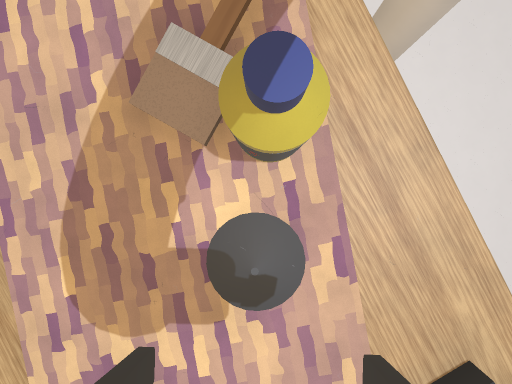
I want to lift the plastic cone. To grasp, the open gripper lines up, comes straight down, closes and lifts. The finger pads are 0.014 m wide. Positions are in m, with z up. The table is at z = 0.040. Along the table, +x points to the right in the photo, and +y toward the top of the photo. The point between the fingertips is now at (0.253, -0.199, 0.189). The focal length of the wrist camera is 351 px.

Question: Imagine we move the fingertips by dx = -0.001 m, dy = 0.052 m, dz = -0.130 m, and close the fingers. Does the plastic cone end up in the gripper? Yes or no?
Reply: No

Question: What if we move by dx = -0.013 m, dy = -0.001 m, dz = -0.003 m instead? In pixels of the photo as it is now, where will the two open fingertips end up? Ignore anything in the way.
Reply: (125, 363) and (328, 370)
